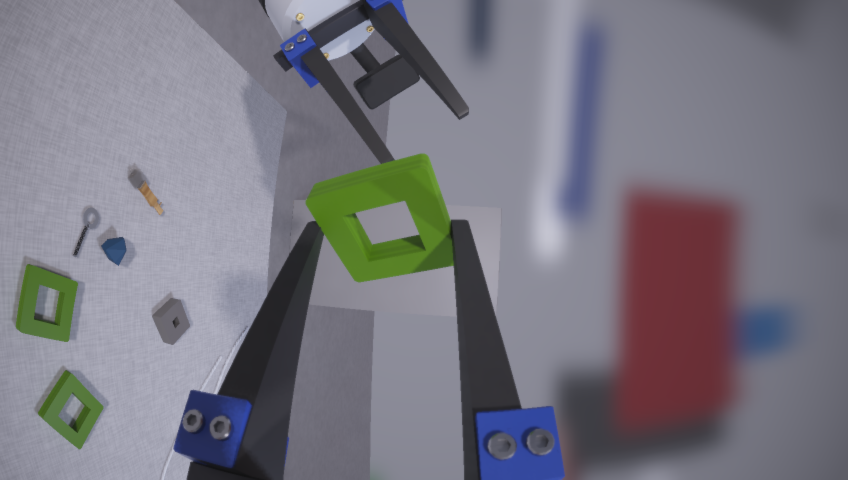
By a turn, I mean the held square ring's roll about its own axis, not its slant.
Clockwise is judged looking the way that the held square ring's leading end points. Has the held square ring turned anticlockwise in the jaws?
yes
